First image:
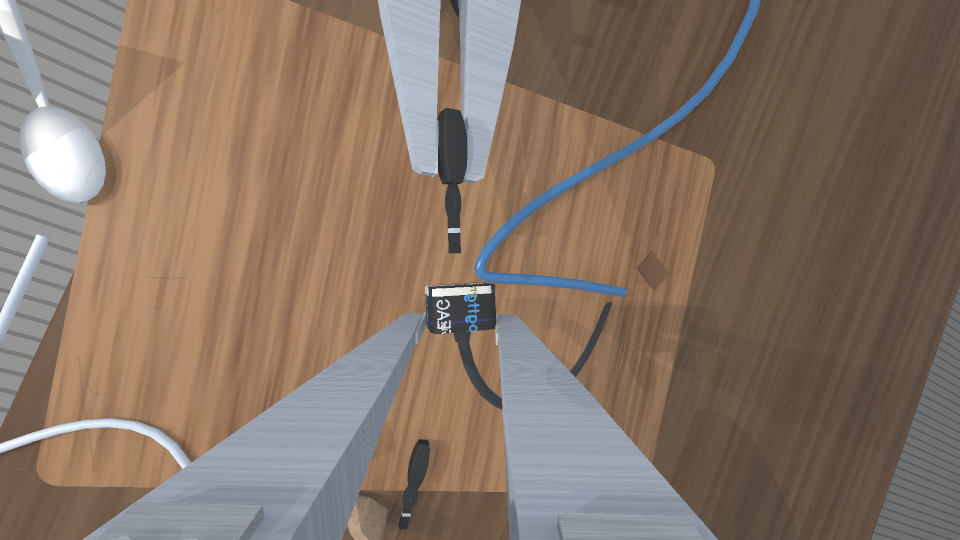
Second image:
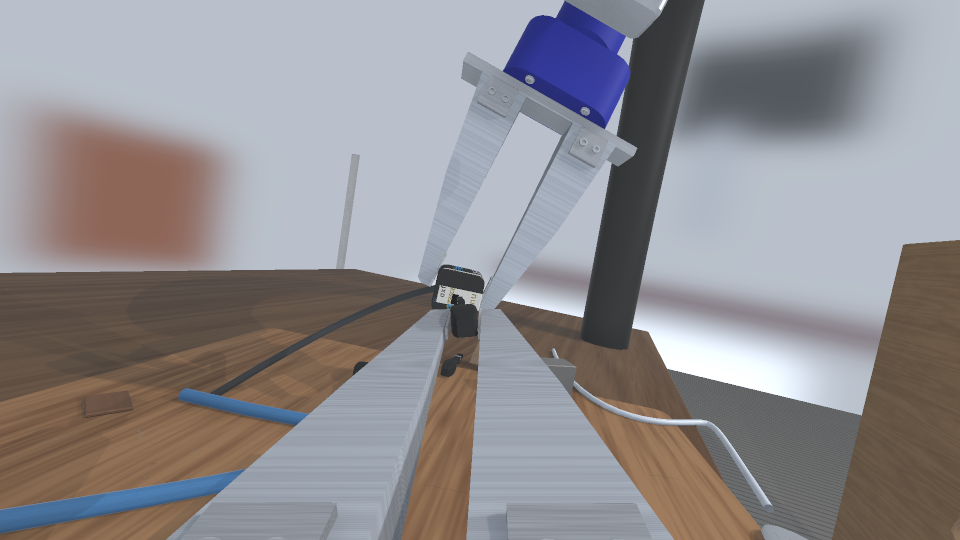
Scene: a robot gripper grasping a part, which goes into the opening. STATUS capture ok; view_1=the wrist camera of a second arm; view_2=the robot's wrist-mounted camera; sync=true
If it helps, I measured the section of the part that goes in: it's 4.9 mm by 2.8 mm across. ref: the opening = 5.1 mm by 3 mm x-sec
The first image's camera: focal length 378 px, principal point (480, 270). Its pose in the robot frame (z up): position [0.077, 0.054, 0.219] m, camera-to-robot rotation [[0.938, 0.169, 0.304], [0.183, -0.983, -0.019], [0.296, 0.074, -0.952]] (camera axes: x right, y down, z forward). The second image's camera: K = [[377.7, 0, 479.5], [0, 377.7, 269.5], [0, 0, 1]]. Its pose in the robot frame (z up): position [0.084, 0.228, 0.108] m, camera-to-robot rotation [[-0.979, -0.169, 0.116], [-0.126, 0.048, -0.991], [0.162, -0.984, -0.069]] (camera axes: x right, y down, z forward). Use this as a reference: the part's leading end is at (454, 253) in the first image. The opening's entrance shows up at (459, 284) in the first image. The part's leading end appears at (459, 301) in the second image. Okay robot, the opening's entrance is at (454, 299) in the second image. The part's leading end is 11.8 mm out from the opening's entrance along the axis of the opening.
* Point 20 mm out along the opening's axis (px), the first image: (457, 232)
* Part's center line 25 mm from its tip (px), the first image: (452, 186)
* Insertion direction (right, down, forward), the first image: [0.04, 1.00, 0.01]
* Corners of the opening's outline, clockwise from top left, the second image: (452, 293), (458, 295), (456, 305), (450, 303)
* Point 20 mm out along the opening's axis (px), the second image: (455, 310)
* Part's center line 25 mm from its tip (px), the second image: (462, 312)
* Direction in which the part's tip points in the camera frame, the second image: [-0.09, -0.08, 0.99]
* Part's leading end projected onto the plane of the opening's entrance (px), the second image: (459, 296)
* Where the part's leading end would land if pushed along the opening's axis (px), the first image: (456, 284)

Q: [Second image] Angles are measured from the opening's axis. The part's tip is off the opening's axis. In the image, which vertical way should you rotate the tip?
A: Up

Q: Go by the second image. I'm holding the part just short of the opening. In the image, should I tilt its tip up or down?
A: Up

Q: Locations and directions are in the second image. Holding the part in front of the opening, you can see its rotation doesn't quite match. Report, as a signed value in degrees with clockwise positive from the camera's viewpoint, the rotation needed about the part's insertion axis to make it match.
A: +16 degrees

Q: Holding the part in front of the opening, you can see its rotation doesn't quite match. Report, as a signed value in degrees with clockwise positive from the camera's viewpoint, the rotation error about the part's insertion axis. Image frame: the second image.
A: -16 degrees

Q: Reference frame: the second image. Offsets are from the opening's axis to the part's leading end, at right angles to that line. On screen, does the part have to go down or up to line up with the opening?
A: Down
